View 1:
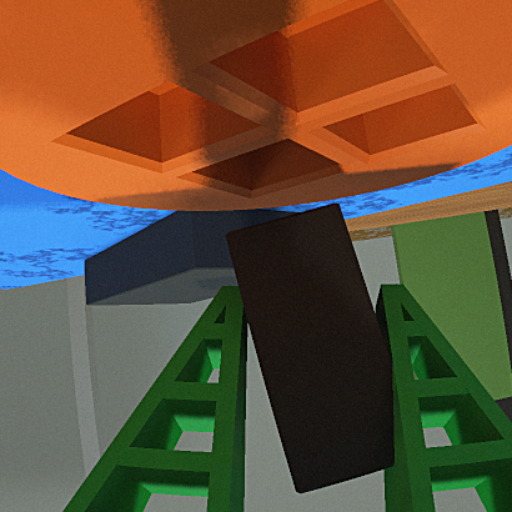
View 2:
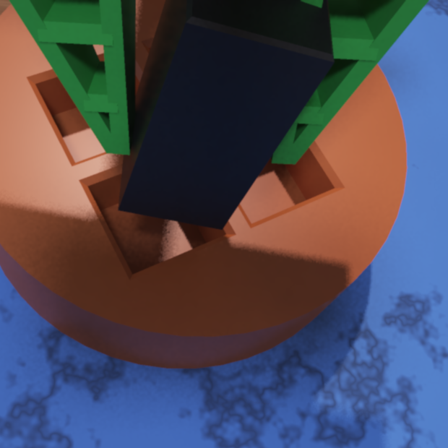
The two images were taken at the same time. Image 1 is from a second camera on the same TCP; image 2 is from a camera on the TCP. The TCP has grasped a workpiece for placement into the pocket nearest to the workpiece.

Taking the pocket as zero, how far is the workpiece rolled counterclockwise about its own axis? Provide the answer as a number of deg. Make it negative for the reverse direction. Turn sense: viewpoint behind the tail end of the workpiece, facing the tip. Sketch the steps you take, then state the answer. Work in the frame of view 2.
Across its tip, its midline runs from (124, 168) to (218, 187)
Matched to the pocket, that would run from (129, 190) to (212, 166)
So it's rolled about 31° clockwise
So: -31

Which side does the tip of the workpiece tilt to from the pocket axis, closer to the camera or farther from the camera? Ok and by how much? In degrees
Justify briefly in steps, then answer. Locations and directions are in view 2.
If it were straight, the workpiece would be seen about 31° from end-on
It's seen about 38° from end-on
Its tail end leans 38 - 31 = 7° farther from the camera, so its tip points closer to the camera
So: 7° closer

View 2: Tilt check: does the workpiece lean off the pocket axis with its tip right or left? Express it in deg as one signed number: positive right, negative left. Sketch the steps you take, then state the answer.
Tip at (172, 178)
30 mm back along its center line: (223, 69)
If it were straight, that would be at (194, 78)
The difference has a component of 27.1 px right
At about 6.47 px/mm, that's 27.1 / 6.47 = 4.2 mm
Its tail end leans asin(4.2 / 30) = 8° that way, so its tip points left
So: -8

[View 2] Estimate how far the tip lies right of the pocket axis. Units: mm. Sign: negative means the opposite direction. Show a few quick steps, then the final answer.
Tip at (172, 178), pocket at (157, 207)
Gap along the axis ≈ 12.4 mm
Pushed straight in, it lands at (166, 207)
Its miss has a component of 8.7 px right
Scale that way ≈ 4.65 px/mm
Offset = 8.7 / 4.65 = 1.9 mm
So: +1.9
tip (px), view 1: (284, 233)
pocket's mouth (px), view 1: (266, 173)
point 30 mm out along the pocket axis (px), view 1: (285, 326)
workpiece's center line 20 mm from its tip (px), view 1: (313, 334)
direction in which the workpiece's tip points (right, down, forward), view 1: [-0.27, -0.89, 0.36]
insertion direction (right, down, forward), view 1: [-0.12, -0.95, 0.28]
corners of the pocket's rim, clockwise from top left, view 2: (87, 183), (180, 148), (227, 231), (132, 272)
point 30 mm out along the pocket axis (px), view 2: (172, 125)
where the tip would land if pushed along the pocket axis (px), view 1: (276, 171)

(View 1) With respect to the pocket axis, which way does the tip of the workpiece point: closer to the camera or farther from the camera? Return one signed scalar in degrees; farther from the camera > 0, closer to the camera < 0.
+6

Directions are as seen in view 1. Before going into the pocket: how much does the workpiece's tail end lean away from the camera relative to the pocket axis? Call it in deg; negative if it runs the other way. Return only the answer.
-6
